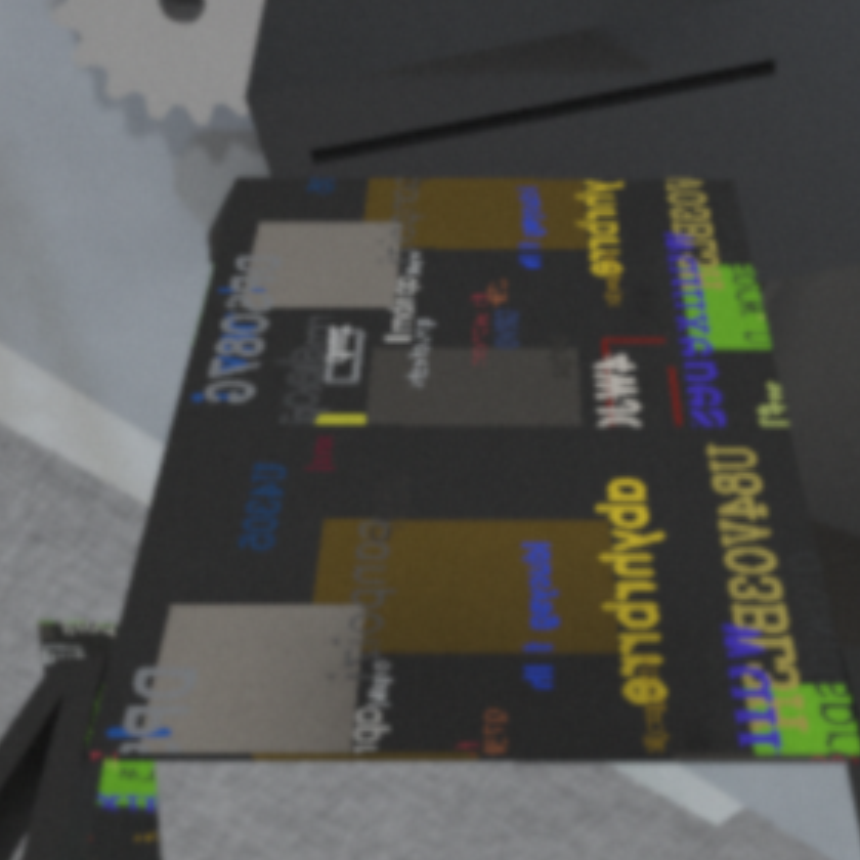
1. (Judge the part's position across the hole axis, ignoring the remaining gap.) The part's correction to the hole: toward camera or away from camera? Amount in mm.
Away from camera, 1 mm.

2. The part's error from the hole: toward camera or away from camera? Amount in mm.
Toward camera, 1 mm.

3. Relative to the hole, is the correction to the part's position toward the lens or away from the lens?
Away from the lens

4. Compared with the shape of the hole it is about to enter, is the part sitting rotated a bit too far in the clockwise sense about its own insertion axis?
Yes

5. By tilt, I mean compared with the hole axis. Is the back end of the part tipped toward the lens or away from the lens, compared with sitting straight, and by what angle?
Toward the lens, 2°

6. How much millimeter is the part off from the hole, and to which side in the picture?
7 mm to the left

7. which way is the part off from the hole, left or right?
left
